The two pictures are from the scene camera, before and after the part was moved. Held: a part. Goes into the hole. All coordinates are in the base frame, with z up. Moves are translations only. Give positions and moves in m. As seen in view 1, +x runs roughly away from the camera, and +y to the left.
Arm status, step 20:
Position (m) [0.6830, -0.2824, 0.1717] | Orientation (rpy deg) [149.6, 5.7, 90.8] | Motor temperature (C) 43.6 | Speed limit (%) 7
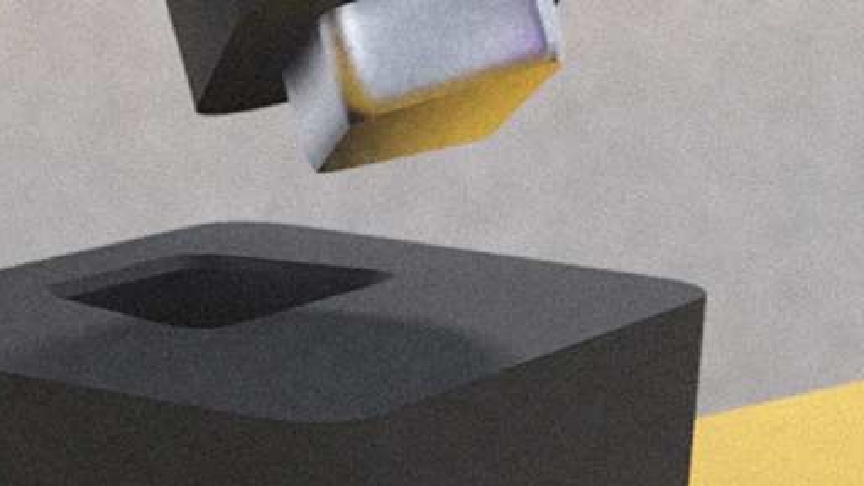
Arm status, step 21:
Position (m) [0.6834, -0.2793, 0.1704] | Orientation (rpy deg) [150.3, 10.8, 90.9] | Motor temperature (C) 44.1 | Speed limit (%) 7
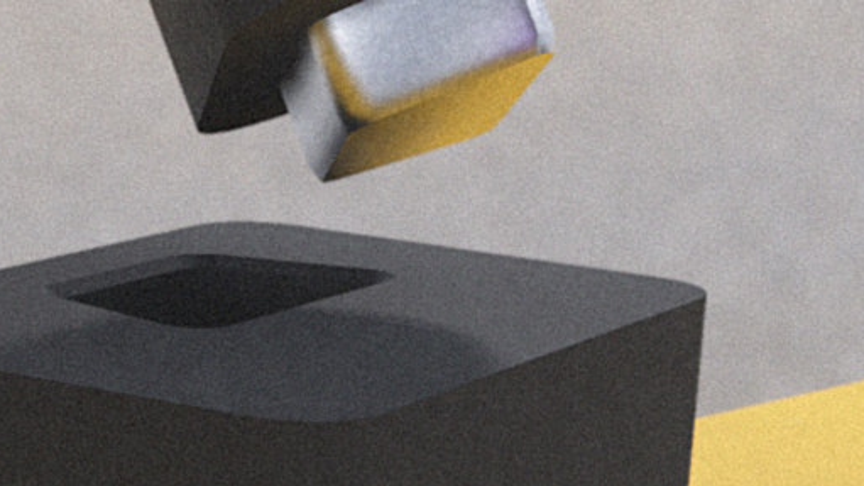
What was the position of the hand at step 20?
[0.6830, -0.2824, 0.1717]

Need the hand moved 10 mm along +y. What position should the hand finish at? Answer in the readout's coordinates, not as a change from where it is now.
[0.6834, -0.2693, 0.1704]

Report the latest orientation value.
[150.3, 10.8, 90.9]
